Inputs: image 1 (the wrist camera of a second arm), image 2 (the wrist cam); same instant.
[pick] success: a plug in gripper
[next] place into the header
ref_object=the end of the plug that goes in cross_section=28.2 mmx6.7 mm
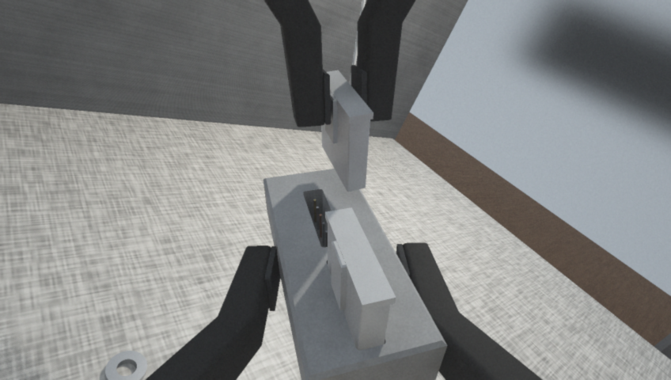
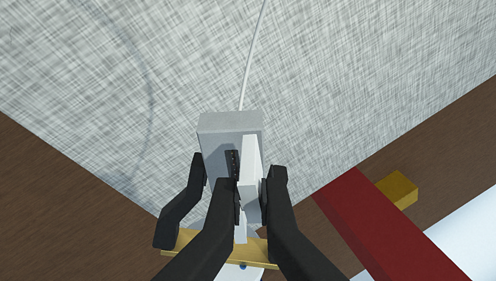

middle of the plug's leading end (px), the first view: (342, 165)
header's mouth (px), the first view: (321, 215)
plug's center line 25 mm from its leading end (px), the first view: (343, 102)
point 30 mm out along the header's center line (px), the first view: (321, 133)
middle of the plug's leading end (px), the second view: (253, 154)
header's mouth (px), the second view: (233, 168)
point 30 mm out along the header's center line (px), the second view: (231, 215)
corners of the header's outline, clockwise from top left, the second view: (224, 150), (237, 149), (242, 185), (230, 186)
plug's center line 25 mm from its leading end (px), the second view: (251, 197)
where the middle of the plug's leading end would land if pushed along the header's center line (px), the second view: (253, 145)
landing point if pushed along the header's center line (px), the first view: (341, 181)
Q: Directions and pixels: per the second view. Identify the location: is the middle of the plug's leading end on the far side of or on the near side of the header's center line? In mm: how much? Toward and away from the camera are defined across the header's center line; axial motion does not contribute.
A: near side, 18.0 mm
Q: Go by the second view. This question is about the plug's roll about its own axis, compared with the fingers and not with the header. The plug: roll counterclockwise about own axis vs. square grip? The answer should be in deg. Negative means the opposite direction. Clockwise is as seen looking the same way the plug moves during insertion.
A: 8
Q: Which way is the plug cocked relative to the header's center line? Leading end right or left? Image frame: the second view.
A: right
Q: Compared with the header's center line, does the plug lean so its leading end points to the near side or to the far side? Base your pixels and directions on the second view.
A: near side
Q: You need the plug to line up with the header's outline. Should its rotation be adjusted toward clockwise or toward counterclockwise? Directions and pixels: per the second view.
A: It should be adjusted toward clockwise.
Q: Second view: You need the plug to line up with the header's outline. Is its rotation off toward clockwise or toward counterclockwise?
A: It's off toward counterclockwise.
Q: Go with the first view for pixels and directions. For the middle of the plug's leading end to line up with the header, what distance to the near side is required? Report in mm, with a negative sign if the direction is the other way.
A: 19.3
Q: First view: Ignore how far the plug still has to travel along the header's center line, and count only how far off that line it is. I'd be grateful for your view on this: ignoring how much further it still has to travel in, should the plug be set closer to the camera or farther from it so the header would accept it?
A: closer
